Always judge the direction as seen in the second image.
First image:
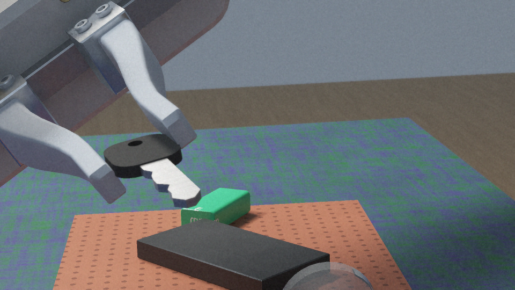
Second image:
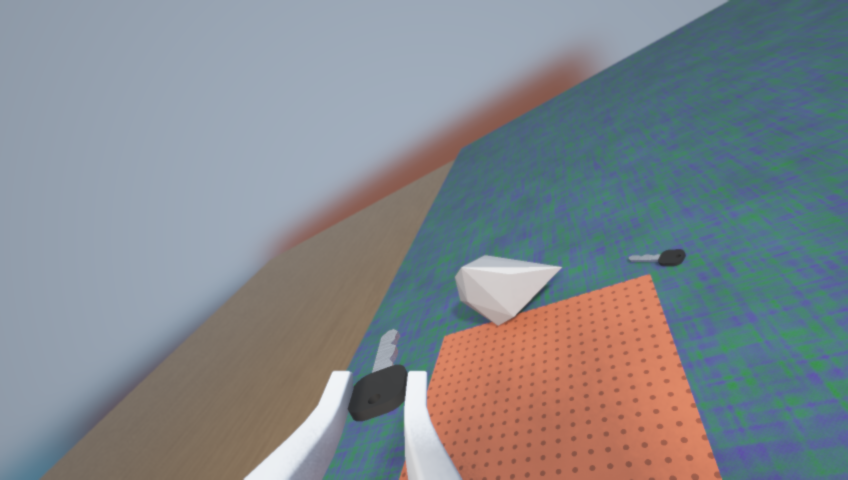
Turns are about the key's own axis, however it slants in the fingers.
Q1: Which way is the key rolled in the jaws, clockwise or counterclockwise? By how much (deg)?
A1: 23° counterclockwise
